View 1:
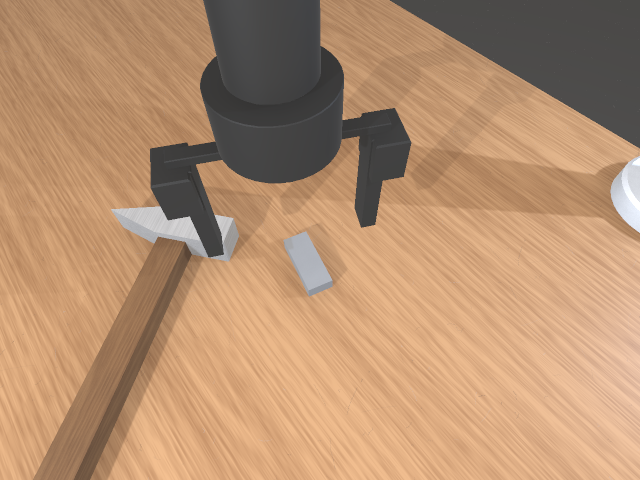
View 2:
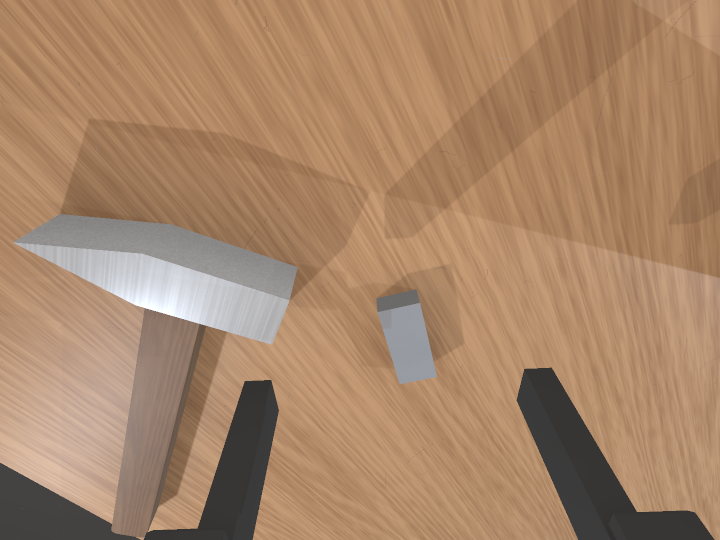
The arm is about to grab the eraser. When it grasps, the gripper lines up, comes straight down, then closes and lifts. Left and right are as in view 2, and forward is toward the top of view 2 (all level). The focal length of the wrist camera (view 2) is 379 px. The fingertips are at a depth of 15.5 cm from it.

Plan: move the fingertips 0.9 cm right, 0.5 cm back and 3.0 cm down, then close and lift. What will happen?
The fingers miss it, and close on air.

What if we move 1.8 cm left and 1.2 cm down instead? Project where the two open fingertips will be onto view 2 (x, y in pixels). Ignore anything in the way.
(240, 372) and (469, 361)

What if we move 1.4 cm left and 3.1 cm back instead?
(253, 441) and (473, 432)

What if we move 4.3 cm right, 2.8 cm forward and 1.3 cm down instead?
(381, 320) and (632, 308)
